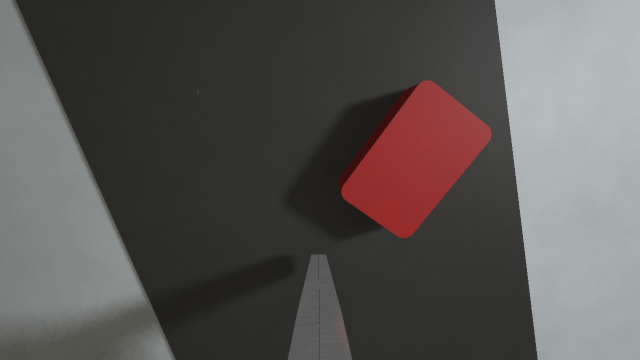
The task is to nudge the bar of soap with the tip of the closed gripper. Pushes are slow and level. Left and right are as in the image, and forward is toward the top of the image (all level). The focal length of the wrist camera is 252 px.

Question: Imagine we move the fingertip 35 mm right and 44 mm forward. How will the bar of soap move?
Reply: It slides along with almost no turn.

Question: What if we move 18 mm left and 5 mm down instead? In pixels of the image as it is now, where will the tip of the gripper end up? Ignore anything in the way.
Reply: (292, 259)
